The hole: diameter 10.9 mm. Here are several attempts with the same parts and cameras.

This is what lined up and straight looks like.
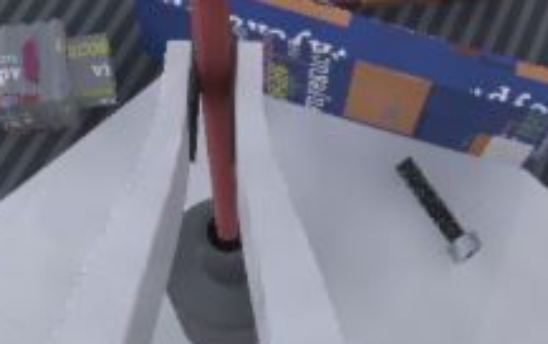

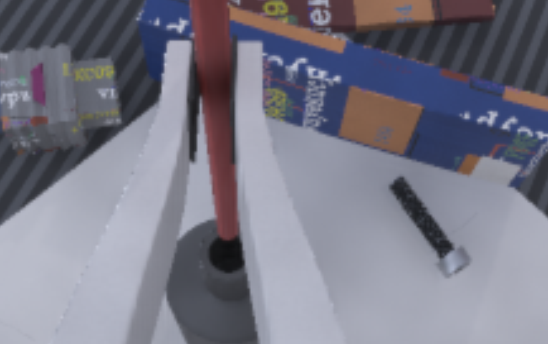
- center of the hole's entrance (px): (228, 253)
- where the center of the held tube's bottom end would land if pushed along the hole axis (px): (229, 247)
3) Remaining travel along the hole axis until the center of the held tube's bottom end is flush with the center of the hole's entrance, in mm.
Unclear when looking along the axis: roughly 7 to 35 mm. A look from the side would help.

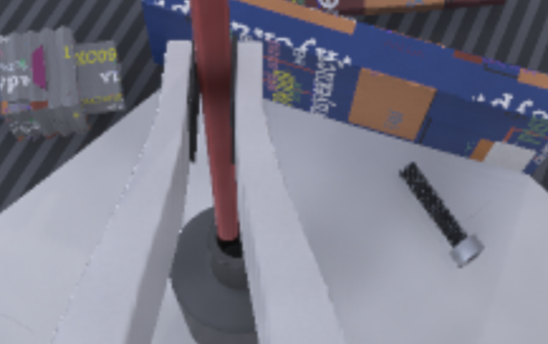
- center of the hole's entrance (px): (237, 237)
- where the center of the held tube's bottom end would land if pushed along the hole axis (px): (228, 237)
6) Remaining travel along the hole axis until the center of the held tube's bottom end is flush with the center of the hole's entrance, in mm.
Unclear when looking along the axis: roughly 0 to 22 mm. A look from the side would help.
